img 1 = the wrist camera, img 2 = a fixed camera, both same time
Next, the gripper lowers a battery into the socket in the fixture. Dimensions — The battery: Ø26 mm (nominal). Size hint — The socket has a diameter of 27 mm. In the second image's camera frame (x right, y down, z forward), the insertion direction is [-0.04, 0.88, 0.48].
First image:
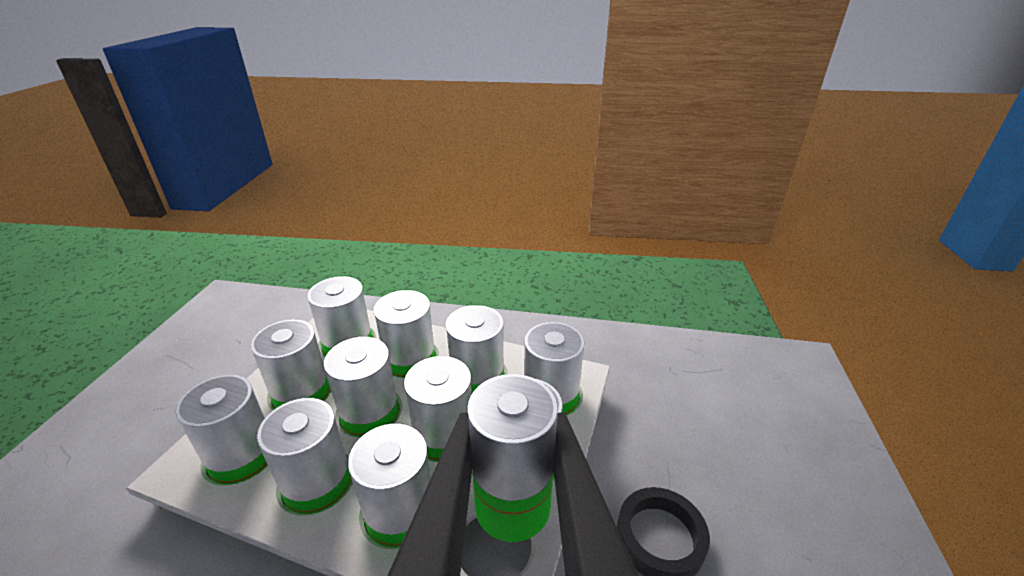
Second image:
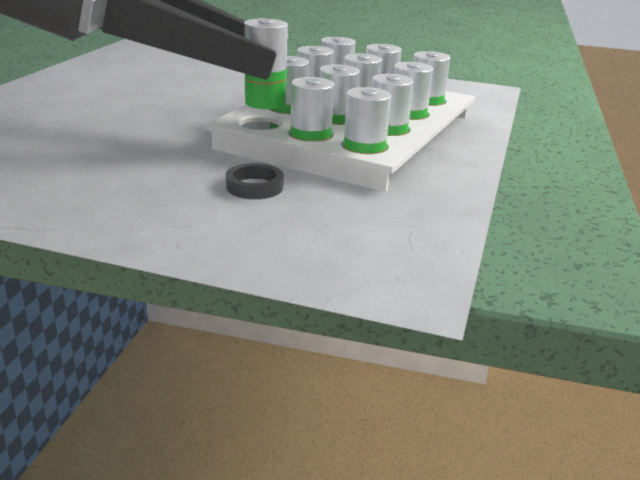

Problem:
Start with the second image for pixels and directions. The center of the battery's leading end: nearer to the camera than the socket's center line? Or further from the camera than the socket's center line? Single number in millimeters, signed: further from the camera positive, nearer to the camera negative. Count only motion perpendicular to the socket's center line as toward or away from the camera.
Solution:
-7.6

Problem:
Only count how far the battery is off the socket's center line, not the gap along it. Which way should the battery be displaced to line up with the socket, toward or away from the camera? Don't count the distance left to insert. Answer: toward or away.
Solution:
away

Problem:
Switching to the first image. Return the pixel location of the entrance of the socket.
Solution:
[493, 542]

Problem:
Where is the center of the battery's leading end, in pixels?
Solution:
[512, 505]

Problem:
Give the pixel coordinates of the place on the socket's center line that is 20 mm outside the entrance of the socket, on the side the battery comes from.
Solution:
[492, 510]

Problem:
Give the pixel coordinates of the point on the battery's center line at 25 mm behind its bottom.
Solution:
[512, 459]

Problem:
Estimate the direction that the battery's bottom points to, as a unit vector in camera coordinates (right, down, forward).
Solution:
[0.00, 0.83, 0.56]

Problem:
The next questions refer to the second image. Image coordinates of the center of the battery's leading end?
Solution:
[265, 103]

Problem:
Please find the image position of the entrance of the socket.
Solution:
[260, 122]

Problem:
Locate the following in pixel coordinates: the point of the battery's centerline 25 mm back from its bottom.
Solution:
[265, 64]

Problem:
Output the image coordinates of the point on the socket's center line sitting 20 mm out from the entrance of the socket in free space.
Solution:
[260, 92]

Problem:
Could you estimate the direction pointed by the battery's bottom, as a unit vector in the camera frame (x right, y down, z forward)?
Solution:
[-0.04, 0.88, 0.48]

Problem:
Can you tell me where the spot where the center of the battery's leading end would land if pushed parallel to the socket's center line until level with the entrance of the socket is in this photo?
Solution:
[265, 126]

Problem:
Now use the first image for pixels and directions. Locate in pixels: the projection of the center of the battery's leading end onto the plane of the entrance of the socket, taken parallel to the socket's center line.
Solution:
[512, 529]
